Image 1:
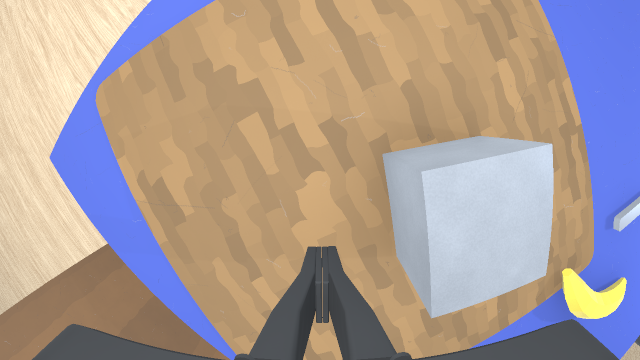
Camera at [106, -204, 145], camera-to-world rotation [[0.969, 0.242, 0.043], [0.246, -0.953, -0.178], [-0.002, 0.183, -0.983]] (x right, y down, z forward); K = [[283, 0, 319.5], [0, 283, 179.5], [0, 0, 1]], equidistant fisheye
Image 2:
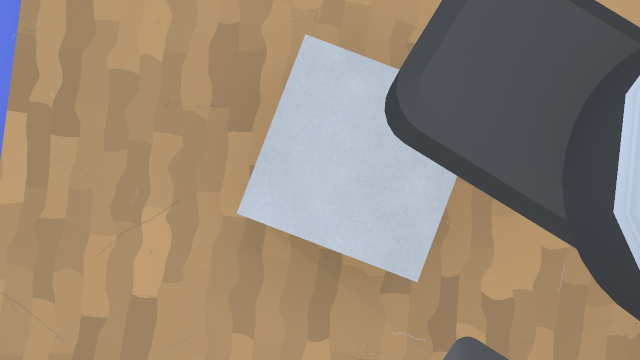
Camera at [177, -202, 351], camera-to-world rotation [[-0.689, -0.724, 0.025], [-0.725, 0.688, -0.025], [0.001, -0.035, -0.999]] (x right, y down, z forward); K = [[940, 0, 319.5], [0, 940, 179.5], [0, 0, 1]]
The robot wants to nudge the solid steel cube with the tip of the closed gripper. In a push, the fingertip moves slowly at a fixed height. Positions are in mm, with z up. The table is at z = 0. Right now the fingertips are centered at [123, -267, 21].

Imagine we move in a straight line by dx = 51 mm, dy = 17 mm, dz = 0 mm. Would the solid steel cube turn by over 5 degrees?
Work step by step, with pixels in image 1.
The push goes from [322, 264] to [427, 253].
In image 1, it goes mostly right.
The center of mass is at [464, 211]. Projected to the push's height, it's at [456, 206].
The push's line passes below the center of mass.
Pushing right, below the center of mass, turns it counterclockwise.
Answer: Yes.

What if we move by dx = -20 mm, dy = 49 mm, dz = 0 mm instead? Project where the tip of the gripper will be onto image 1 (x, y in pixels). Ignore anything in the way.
[305, 156]

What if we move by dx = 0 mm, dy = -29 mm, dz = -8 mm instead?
[308, 302]

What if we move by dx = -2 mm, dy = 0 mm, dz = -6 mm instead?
[317, 258]

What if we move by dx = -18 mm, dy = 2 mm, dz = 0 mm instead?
[286, 253]
